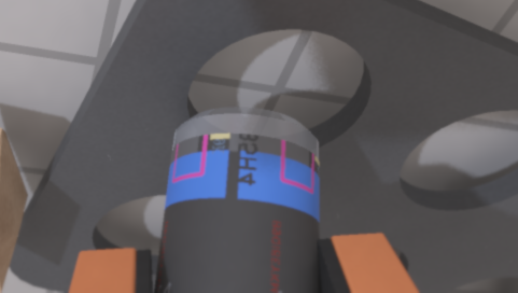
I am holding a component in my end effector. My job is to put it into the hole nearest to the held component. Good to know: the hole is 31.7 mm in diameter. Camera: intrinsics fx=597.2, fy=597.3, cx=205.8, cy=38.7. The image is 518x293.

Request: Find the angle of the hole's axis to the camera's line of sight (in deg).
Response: 48

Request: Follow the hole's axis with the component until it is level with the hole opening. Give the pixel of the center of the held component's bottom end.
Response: [243, 109]

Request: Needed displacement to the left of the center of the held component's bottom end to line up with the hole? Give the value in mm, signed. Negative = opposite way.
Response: -6.4

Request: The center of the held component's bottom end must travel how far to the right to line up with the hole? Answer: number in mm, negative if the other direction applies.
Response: 6.4

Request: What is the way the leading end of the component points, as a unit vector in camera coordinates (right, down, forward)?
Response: [0.09, -0.86, 0.50]

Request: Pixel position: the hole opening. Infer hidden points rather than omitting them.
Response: [279, 100]

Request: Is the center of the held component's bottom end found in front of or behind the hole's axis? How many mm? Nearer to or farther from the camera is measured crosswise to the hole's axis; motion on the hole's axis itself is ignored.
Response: 0.8 mm behind

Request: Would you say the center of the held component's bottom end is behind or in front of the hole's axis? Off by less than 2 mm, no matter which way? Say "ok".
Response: ok

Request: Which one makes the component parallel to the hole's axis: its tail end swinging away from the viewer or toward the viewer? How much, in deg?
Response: 17° toward

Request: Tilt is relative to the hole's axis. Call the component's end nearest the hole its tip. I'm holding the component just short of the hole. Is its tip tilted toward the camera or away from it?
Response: Toward the camera.

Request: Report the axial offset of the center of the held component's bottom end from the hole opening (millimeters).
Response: 4.9

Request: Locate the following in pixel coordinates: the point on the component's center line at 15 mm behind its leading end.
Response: [240, 222]

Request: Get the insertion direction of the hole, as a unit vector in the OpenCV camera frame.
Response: [-0.06, -0.65, 0.76]

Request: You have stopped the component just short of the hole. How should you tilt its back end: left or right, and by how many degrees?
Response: Right, 12°

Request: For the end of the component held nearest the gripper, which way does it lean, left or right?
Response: left

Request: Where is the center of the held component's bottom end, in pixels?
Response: [246, 131]

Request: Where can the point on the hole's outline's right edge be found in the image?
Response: [371, 84]
